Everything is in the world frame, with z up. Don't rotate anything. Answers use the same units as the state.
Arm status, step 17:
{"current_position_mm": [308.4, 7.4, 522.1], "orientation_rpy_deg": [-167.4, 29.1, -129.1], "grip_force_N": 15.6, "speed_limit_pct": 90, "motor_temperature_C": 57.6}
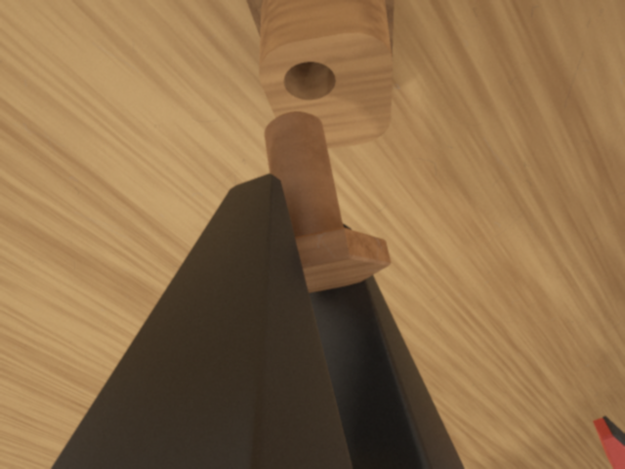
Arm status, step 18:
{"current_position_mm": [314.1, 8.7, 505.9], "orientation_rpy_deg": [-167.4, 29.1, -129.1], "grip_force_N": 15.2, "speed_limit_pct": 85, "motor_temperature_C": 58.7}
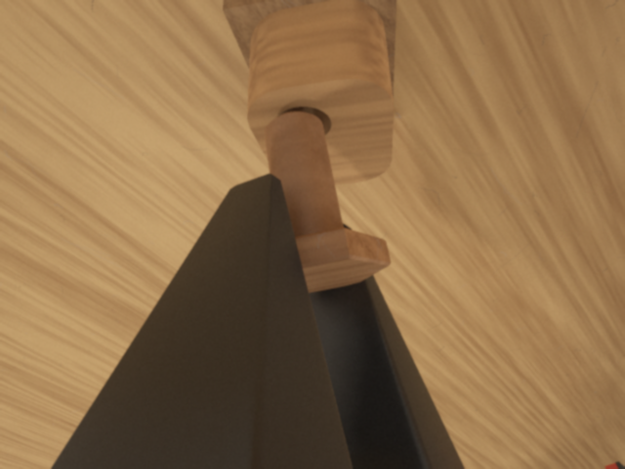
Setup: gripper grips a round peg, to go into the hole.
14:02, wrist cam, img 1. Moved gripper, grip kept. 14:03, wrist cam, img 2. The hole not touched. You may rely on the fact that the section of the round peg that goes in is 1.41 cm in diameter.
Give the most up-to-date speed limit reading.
85%
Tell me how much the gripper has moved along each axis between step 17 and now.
[5.7, 1.3, -16.2]
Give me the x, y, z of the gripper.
[314.1, 8.7, 505.9]
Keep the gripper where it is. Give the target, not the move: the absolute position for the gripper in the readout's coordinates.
[314.1, 8.7, 505.9]
